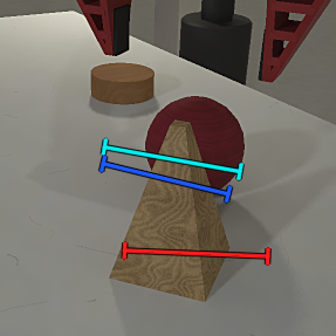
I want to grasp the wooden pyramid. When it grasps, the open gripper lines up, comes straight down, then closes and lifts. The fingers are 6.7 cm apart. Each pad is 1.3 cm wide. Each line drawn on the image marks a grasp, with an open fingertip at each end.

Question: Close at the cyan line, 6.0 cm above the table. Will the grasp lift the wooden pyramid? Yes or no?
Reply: Yes
